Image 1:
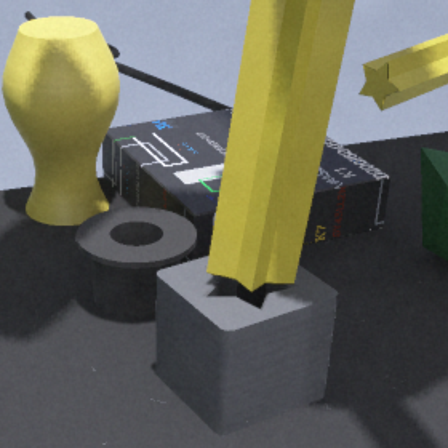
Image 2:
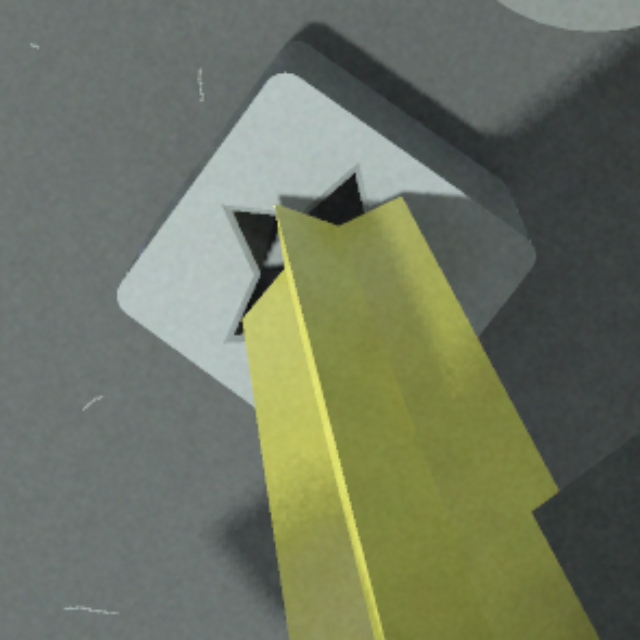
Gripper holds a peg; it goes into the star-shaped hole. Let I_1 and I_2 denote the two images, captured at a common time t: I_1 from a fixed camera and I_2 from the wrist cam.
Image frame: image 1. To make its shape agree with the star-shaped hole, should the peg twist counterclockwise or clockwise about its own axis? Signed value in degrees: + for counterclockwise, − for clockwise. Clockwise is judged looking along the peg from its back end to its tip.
+16

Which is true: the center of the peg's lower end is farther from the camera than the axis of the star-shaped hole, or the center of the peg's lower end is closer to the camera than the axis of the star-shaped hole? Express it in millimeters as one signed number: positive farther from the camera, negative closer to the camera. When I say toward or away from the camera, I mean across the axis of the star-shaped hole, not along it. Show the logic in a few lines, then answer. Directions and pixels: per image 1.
Image 1: tip at (249, 273), star-shaped hole at (245, 283)
Image 2: tip at (341, 281), star-shaped hole at (321, 276)
Let g be the gap along the axis, d the offset away from image 1's camera, and s the offset to the right in image 1
s ≈ 0.8 mm
In image 1 it looks 2.6 mm out along the axis: 0.87 g + 0.5 d = 2.6
In image 2 it looks 2.4 mm across the axis (right is positive): 0.92 d + 0.39 s = 2.4
Solving: g = 1.7 mm, d = 2.3 mm
=> +2.3

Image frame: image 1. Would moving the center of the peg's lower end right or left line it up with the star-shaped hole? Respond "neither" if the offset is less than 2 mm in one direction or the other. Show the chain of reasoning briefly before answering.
Tip at (249, 273), star-shaped hole at (245, 283)
Gap along the axis ≈ 1.7 mm
Pushed straight in, it lands at (248, 279)
Its miss has a component of 2.9 px right
Scale that way ≈ 3.68 px/mm
Offset = 2.9 / 3.68 = 0.8 mm
=> neither

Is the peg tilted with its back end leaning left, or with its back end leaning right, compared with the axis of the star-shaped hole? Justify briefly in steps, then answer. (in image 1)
Tip at (249, 273)
50 mm back along its center line: (284, 90)
If it were straight, that would be at (262, 93)
The difference has a component of 21.7 px right
At about 4.11 px/mm, that's 21.7 / 4.11 = 5.3 mm
Its back end leans asin(5.3 / 50) = 6° that way, so its tip points left
=> right

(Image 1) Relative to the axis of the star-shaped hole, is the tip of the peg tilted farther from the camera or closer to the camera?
closer
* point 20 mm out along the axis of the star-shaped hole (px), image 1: (250, 216)
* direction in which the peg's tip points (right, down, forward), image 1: [-0.11, 0.85, 0.51]
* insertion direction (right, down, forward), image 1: [0.01, 0.81, 0.58]
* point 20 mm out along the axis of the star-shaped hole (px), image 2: (316, 323)
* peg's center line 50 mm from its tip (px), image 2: (404, 466)
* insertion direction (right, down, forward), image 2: [0.18, -0.09, 0.98]
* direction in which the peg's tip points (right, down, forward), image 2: [0.05, -0.16, 0.98]
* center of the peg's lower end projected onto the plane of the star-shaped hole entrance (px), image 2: (341, 277)

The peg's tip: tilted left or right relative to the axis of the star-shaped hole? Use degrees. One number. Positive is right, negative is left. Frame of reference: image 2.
-7

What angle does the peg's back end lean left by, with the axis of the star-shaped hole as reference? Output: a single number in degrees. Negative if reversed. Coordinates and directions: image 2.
-7
